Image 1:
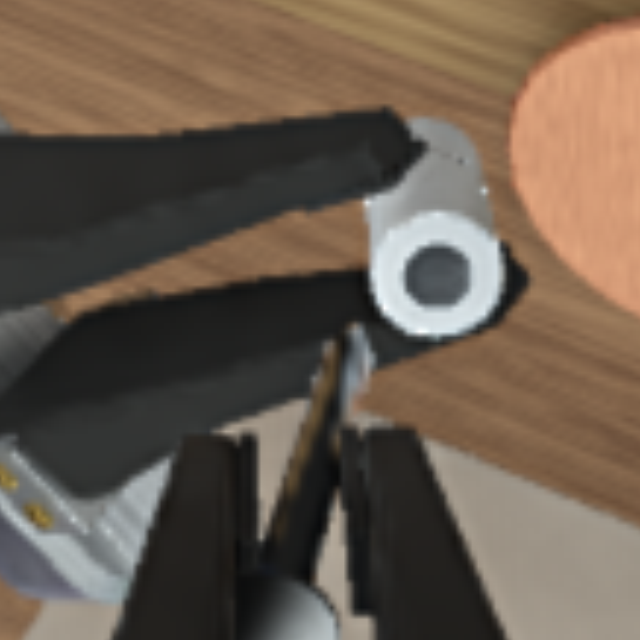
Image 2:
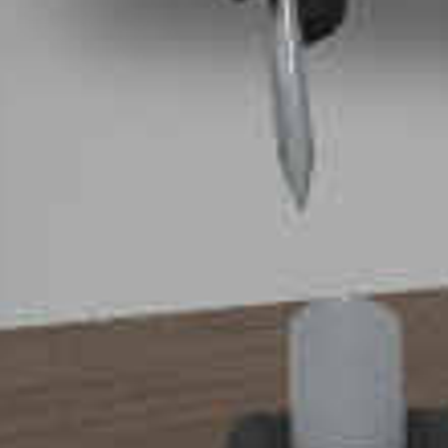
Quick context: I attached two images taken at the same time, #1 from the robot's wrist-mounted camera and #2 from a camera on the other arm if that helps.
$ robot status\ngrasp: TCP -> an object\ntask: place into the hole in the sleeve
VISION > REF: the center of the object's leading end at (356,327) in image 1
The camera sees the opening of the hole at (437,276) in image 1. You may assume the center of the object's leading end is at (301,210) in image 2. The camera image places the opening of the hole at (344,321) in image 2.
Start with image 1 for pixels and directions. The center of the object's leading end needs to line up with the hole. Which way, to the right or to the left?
right

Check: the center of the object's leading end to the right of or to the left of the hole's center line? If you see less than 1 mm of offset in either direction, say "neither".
left

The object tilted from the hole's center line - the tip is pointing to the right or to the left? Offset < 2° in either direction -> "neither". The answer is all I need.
right

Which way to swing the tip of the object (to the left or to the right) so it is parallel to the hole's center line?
left
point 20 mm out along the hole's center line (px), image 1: (449,363)
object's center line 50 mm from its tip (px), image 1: (268,631)
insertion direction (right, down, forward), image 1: [-0.01, -0.31, 0.95]
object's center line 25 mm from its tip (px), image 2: (282,21)
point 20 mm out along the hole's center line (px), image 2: (339,171)
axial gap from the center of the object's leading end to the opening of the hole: 11.0 mm
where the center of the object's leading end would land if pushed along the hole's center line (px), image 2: (303,297)
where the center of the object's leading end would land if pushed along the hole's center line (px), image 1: (355,281)
